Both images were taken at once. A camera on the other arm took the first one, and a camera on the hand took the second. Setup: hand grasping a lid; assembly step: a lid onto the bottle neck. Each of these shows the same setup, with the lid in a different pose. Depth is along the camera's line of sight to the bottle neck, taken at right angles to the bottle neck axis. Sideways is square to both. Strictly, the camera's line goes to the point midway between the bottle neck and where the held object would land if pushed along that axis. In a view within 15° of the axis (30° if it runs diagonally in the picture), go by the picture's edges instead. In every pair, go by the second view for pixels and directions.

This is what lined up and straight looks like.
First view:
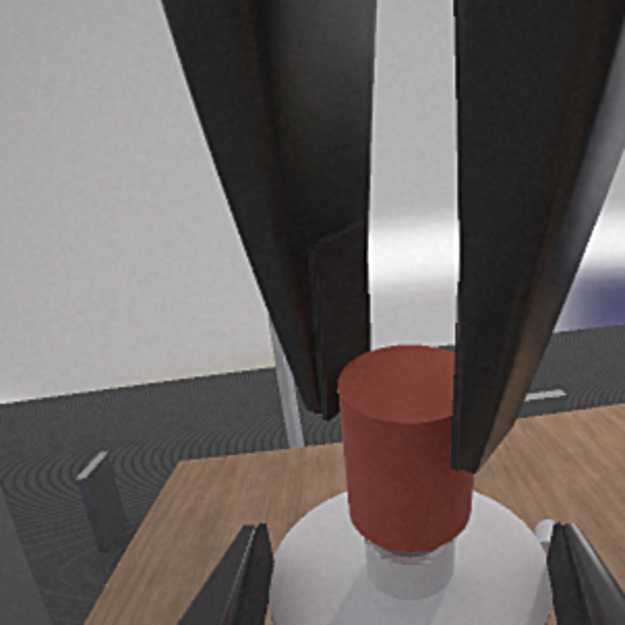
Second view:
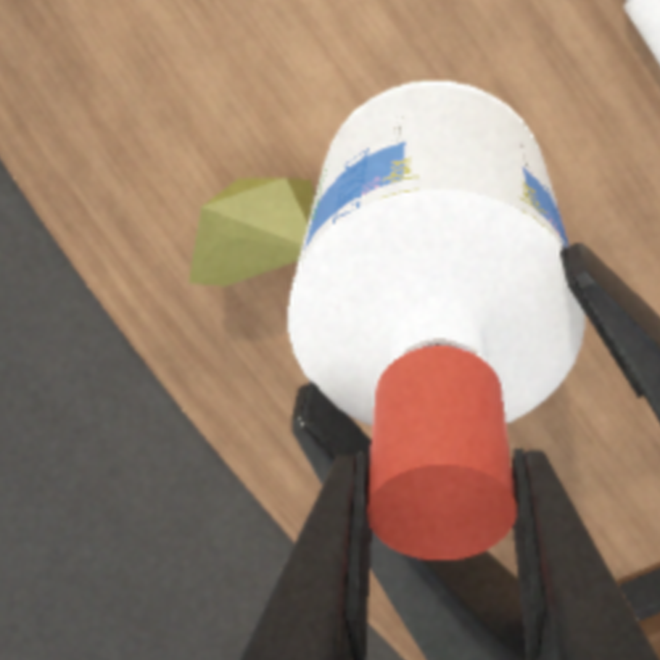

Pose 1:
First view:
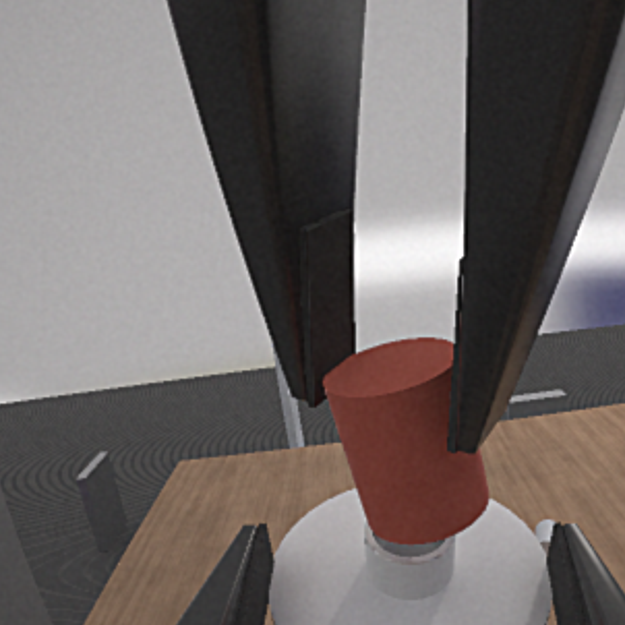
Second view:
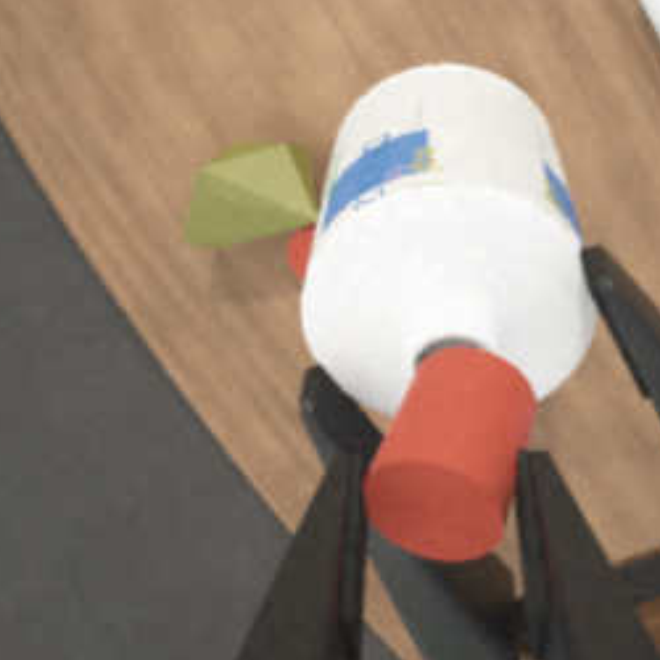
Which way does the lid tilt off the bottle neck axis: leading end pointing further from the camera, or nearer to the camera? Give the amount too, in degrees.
Further, 4°

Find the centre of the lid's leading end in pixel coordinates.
[474, 397]

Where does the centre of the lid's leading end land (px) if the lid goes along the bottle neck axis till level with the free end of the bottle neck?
[472, 368]

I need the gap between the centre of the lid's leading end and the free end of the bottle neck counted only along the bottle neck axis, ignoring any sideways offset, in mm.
9 mm

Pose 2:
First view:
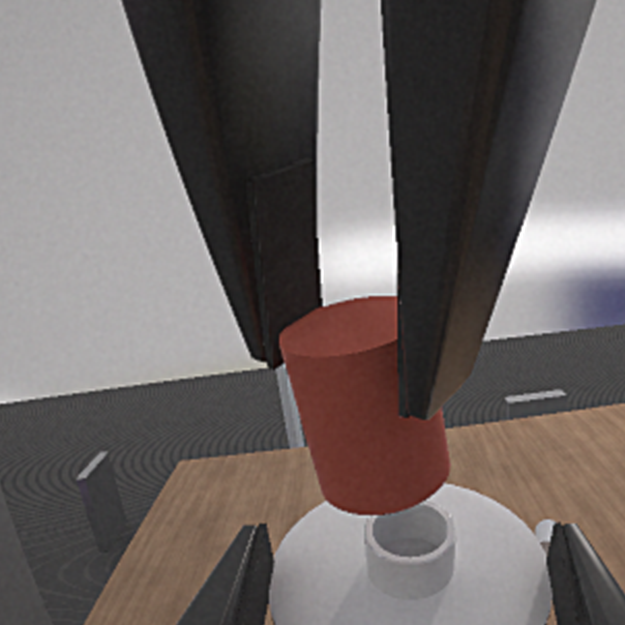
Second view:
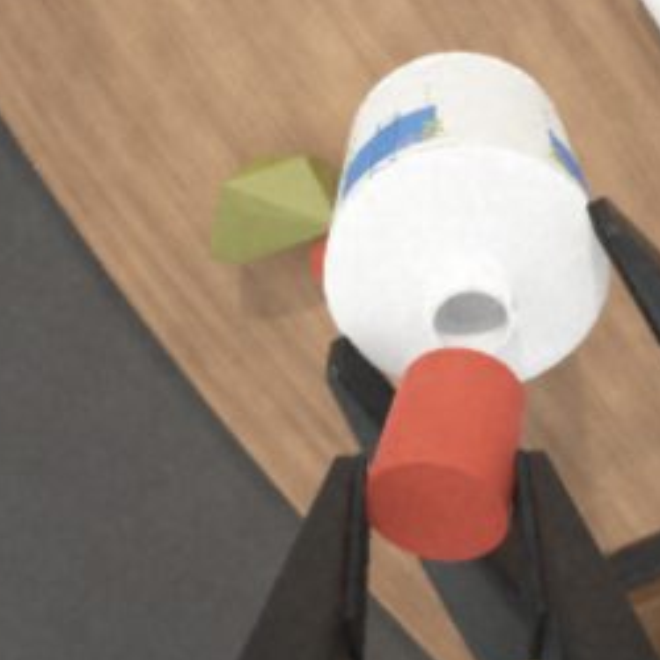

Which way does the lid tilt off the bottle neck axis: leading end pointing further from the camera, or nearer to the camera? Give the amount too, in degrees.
Further, 1°

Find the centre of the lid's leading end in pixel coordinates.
[462, 396]

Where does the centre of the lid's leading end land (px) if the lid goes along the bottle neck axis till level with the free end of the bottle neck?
[459, 341]

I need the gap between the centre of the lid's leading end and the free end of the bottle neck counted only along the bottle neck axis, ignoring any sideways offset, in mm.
19 mm

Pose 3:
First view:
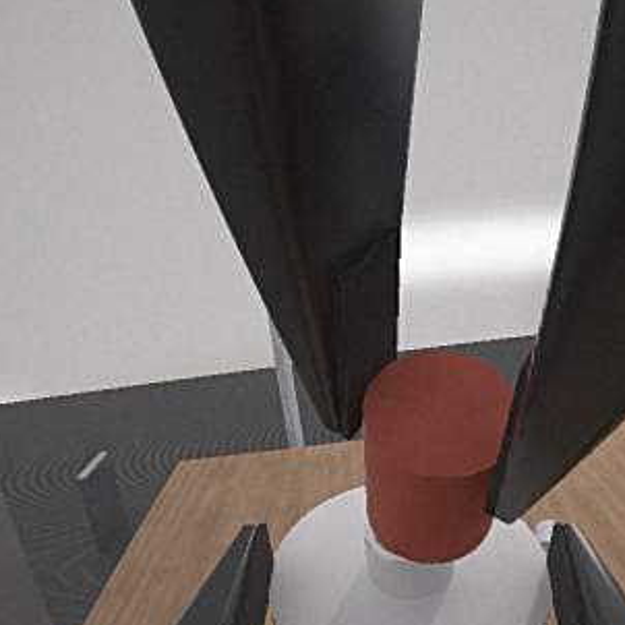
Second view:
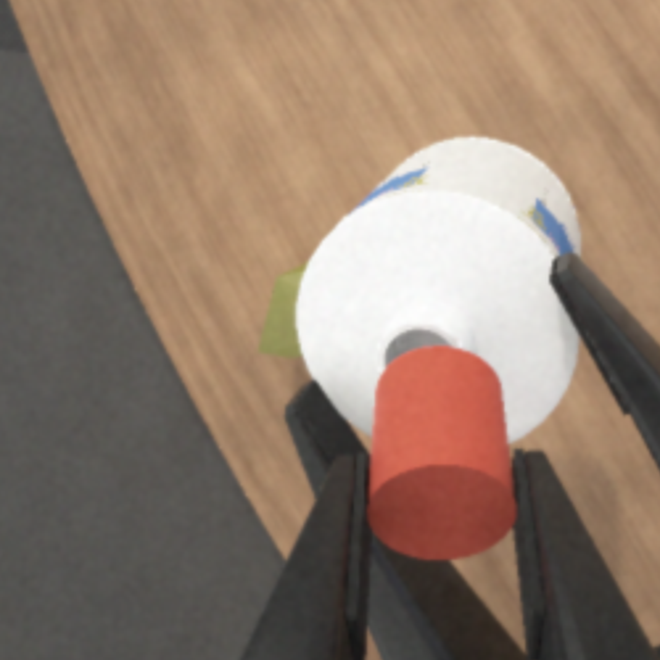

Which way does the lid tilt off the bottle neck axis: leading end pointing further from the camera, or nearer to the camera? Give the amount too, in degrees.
Nearer, 9°

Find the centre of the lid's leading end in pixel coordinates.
[438, 395]

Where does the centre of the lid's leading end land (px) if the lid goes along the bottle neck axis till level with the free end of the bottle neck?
[447, 372]

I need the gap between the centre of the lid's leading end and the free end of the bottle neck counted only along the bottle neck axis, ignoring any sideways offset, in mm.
11 mm

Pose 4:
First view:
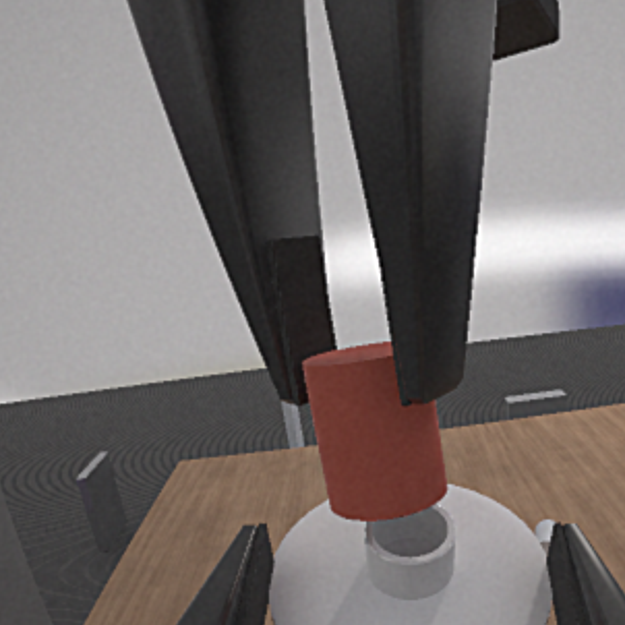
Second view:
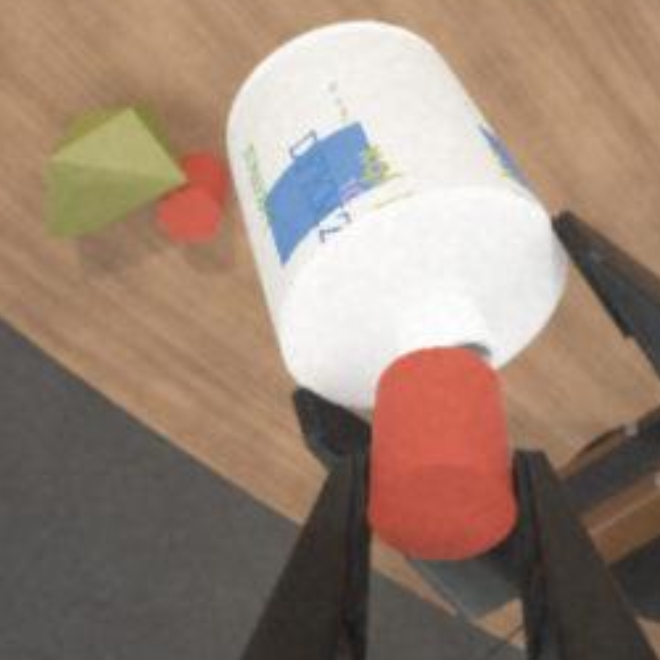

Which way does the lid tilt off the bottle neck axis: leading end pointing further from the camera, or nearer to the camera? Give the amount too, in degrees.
Further, 20°

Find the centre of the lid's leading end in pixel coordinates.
[438, 395]

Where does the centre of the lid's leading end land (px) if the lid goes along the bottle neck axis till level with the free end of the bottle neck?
[429, 374]

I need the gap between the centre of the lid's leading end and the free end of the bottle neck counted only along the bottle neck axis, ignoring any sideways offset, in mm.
6 mm
